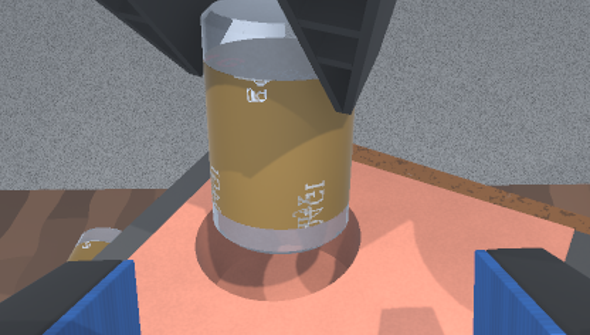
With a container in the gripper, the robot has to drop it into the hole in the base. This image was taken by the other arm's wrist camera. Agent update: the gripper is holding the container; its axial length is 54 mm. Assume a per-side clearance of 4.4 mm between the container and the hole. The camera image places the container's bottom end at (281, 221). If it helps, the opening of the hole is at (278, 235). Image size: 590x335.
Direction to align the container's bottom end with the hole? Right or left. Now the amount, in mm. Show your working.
Leading end at (281, 221), hole at (278, 235)
Gap along the axis ≈ 3.8 mm
Pushed straight in, it lands at (282, 231)
Its miss has a component of 4.6 px right
Scale that way ≈ 3.84 px/mm
Offset = 4.6 / 3.84 = 1.2 mm
So: left, 1.2 mm
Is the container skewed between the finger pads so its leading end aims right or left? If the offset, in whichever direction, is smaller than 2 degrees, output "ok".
right
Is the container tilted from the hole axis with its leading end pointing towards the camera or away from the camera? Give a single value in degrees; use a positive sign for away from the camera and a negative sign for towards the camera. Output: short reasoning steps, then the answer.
If it were straight, the container would be seen about 46° from end-on
It's seen about 59° from end-on
Its rear end leans 59 - 46 = 13° away from the camera, so its leading end points towards the camera
So: -13
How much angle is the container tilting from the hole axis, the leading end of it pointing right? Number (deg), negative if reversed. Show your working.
Leading end at (281, 221)
50 mm back along its center line: (281, 24)
If it were straight, that would be at (263, 43)
The difference has a component of 20.8 px right
At about 4.77 px/mm, that's 20.8 / 4.77 = 4.4 mm
Its rear end leans asin(4.4 / 50) = 5° that way, so its leading end points left
So: -5
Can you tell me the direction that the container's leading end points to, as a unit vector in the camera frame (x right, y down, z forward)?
[-0.03, 0.88, 0.48]
